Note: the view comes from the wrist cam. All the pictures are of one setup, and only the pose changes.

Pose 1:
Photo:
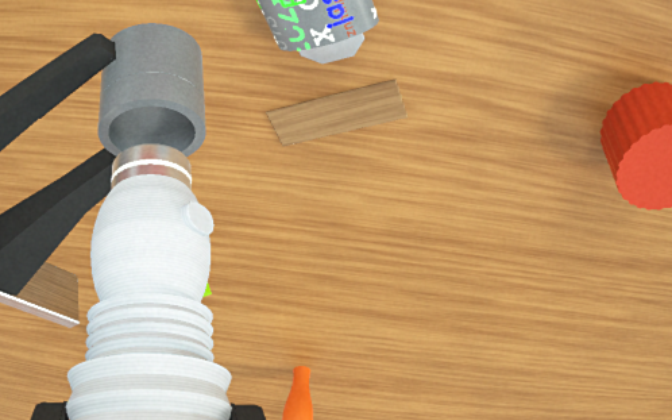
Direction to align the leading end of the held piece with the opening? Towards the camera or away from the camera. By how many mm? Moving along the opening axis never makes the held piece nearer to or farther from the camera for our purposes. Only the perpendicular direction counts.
0 mm

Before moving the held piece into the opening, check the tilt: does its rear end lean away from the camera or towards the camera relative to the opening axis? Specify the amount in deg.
0°

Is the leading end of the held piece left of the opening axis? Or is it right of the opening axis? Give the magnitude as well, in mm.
0 mm

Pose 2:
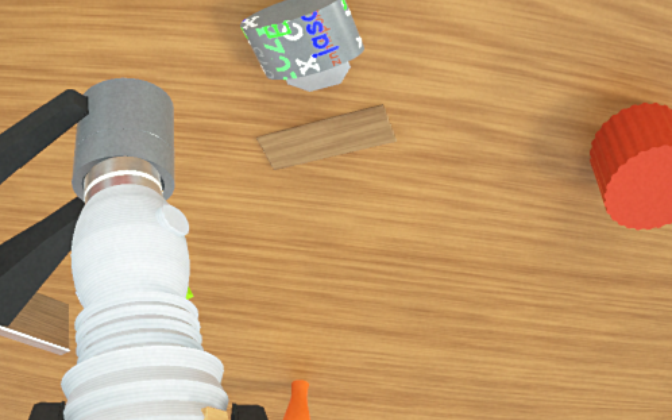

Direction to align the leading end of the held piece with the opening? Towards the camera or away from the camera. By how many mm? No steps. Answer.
Away, 8 mm

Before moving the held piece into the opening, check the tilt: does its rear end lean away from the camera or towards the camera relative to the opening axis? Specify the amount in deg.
Towards, 5°

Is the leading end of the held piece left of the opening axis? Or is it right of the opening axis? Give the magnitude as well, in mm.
0 mm

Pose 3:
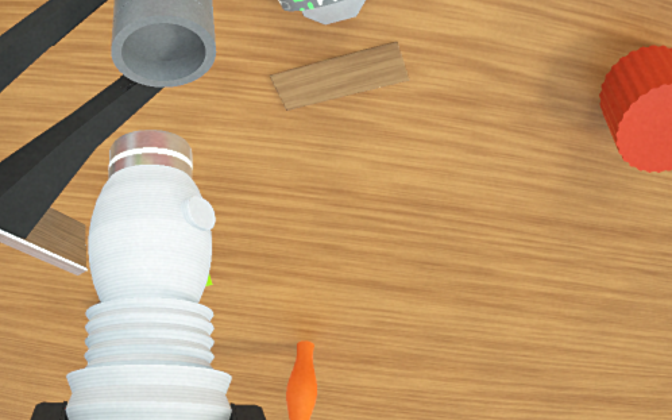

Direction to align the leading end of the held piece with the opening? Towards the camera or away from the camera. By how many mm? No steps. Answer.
Towards, 1 mm

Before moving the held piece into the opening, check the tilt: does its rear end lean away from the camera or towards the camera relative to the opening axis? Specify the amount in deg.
Away, 7°

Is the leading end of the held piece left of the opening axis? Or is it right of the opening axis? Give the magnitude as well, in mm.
Left, 3 mm

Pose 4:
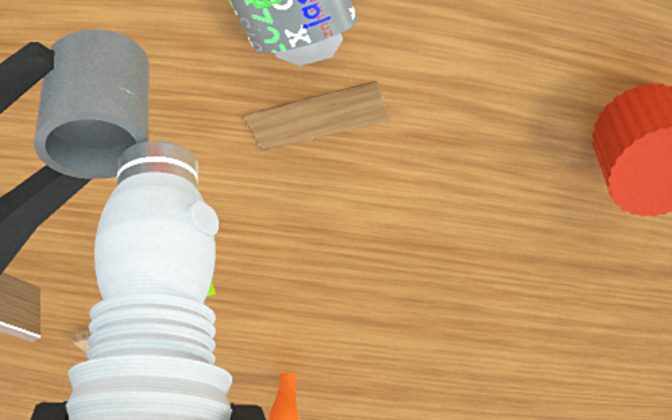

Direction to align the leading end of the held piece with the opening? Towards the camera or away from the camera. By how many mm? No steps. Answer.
Towards, 4 mm

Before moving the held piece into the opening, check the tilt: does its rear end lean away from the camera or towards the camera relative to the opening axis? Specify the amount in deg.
Away, 1°

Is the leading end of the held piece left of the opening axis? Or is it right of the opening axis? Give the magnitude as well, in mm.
Right, 15 mm

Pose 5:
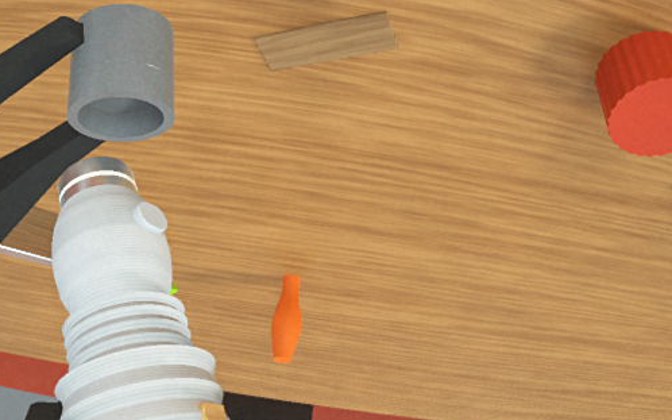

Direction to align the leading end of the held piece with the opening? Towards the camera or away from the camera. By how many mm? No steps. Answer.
Towards, 4 mm

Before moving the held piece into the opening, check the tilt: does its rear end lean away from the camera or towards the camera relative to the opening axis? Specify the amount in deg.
Towards, 16°

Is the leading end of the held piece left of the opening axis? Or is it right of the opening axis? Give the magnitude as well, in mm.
Left, 5 mm

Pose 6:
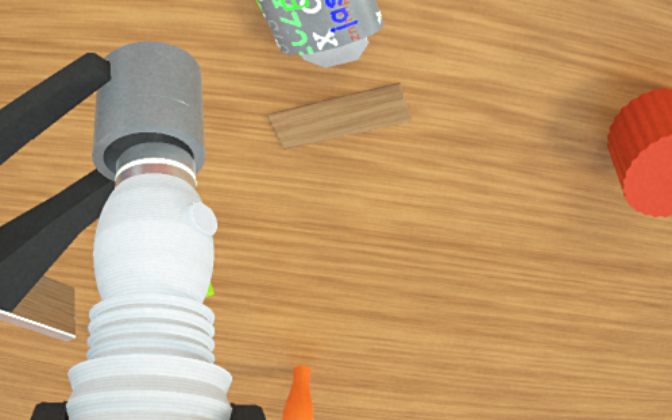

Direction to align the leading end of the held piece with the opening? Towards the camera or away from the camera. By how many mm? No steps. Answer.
Towards, 2 mm

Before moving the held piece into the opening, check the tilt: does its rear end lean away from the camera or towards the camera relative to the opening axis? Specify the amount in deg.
0°

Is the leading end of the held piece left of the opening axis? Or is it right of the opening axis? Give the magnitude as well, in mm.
Right, 2 mm
